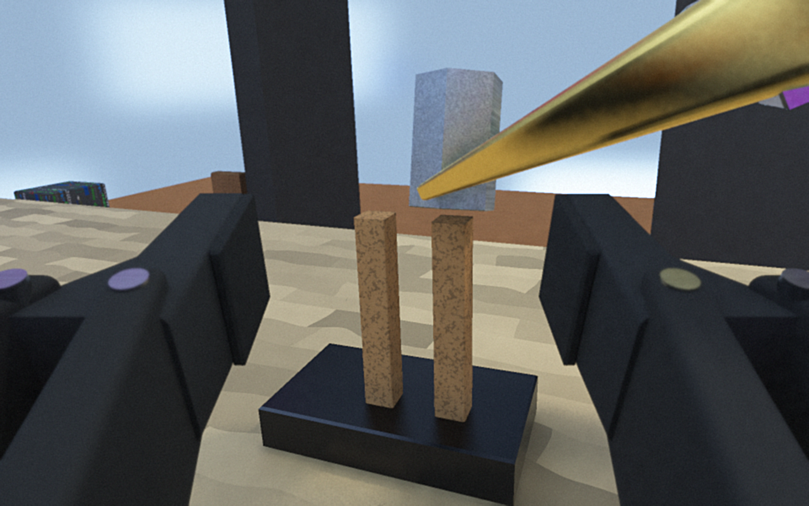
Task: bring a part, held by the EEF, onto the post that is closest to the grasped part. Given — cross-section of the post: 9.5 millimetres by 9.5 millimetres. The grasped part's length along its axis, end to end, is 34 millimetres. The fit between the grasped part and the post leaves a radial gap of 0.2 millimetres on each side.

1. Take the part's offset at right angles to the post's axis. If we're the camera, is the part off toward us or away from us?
toward us

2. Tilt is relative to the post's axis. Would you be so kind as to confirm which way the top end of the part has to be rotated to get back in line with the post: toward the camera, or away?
Toward

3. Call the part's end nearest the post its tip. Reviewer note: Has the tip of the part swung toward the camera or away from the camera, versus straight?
The tip has swung 12° toward the camera.

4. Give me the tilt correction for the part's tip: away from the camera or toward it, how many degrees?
Away from the camera, 12°

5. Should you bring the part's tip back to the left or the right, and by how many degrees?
The right, 4°
